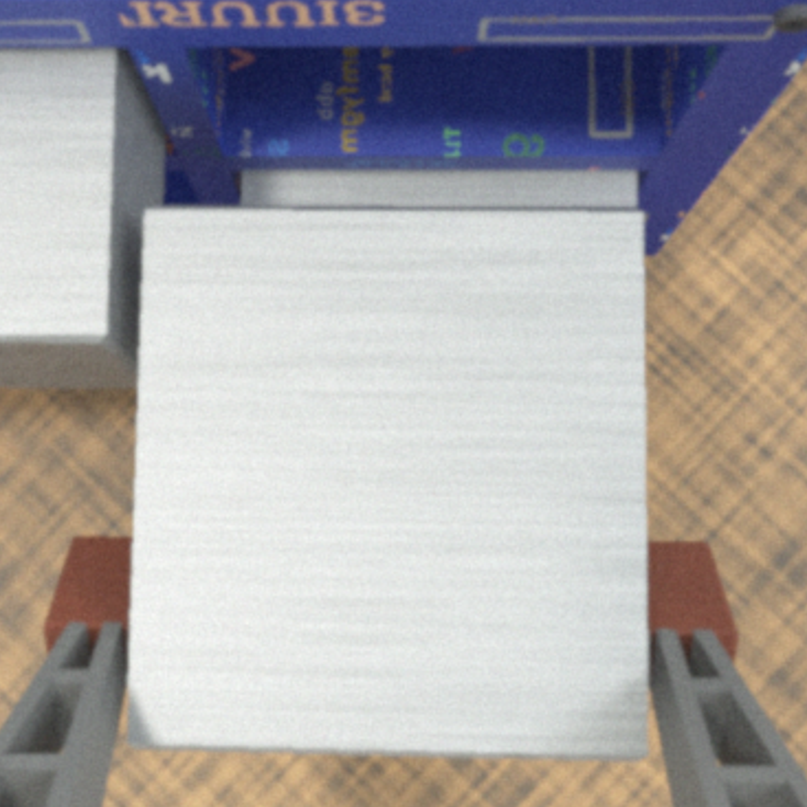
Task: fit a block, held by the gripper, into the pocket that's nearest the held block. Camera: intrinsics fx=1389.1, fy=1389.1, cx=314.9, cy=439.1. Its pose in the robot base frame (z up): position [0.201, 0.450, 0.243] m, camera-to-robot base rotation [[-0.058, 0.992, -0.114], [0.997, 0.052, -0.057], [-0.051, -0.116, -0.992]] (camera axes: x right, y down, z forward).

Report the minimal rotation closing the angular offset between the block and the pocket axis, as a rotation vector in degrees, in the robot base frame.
[0, 0, 0]
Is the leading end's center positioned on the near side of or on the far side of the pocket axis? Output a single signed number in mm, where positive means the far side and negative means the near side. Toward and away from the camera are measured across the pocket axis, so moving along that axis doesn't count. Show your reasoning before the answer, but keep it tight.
Leading end at [391, 243], pocket at [445, 106]
Gap along the axis ≈ 15.8 mm
Pushed straight in, it lands at [392, 118]
Its miss has a component of 11.3 px to the far side
Scale that way ≈ 2.86 px/mm
Offset = 11.3 / 2.86 = 4.0 mm
Answer: +4.0
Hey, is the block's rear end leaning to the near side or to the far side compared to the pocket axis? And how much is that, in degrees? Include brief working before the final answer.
If it were straight, the block would be seen about 75° from end-on
It's seen about 75° from end-on
Its rear end leans 75 - 75 = 0°
Answer: 0°
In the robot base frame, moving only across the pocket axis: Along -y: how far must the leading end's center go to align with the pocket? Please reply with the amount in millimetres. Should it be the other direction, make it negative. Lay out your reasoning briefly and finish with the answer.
Move right ≈ 6.5 mm, along [-0.04, 1.00, 0.02]
Move to the far side ≈ -3.9 mm, along [0.00, 0.02, -1.00]
y: 6.5 × 1.0 + -3.9 × 0.02 = 6.4 mm
Answer: -6.4
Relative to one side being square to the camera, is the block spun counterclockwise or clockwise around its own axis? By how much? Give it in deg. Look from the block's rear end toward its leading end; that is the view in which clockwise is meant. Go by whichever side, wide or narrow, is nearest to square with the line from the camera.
0°
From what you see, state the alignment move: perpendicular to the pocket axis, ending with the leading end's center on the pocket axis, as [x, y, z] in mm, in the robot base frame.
[-0.3, 6.4, 4.1]
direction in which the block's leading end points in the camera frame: [0.02, -0.99, 0.12]
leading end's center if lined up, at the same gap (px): [445, 234]
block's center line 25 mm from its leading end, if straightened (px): [389, 446]
